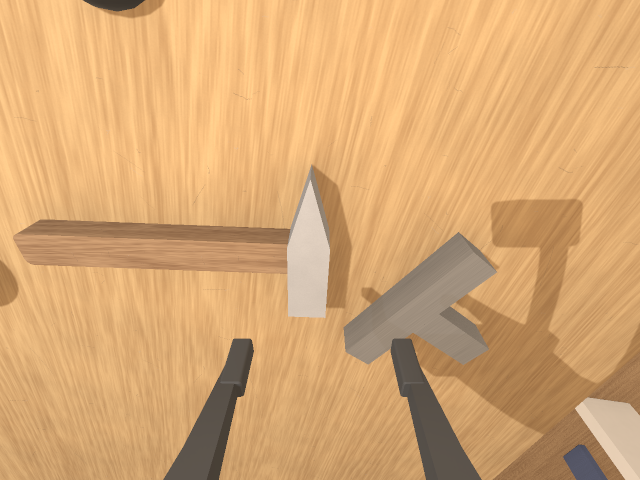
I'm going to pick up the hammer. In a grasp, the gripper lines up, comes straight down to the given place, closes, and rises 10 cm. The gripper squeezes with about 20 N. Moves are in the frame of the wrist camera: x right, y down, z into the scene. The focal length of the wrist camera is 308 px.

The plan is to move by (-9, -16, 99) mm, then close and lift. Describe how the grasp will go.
It's held firmly, and lifts cleanly.
